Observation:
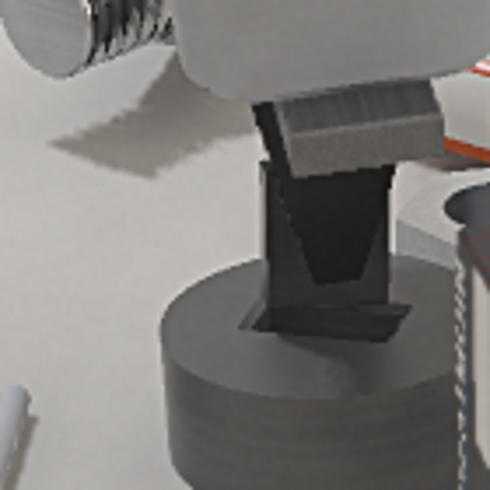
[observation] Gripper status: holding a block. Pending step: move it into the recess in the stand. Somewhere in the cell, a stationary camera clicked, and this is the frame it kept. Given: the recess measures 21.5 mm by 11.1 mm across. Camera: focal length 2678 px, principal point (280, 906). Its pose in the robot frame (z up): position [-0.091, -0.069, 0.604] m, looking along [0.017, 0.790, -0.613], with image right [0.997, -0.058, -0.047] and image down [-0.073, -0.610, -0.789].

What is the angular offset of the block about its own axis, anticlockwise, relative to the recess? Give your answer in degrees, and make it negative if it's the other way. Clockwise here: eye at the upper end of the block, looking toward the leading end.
+24
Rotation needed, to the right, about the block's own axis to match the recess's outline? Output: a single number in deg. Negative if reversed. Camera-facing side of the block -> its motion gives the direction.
-24
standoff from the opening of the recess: 2.9 mm
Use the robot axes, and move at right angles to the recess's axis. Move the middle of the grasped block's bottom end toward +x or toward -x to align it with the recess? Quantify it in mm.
0.0 mm
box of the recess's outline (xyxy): [246, 295, 403, 339]
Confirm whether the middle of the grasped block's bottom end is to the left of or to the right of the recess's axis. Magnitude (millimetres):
0.0 mm
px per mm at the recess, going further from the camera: 2.9
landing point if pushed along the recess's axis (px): (325, 317)
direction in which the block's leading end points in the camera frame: [0.01, 0.87, 0.49]
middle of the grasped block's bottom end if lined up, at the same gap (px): (324, 299)
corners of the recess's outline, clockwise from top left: (268, 295), (403, 307), (383, 339), (246, 326)
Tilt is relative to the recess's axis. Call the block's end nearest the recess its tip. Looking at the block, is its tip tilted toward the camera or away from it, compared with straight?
toward
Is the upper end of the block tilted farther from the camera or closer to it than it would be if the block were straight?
farther
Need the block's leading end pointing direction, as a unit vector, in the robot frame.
[-0.05, -0.15, -0.99]
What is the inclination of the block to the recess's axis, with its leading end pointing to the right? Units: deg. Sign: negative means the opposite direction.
-2
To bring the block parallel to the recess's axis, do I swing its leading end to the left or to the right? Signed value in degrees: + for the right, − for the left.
+2
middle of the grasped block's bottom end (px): (324, 299)
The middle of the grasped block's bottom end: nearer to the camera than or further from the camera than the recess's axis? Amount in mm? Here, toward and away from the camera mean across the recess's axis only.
0.0 mm
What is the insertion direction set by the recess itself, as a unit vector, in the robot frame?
[0.00, 0.00, -1.00]
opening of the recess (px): (325, 317)
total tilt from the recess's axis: 9°
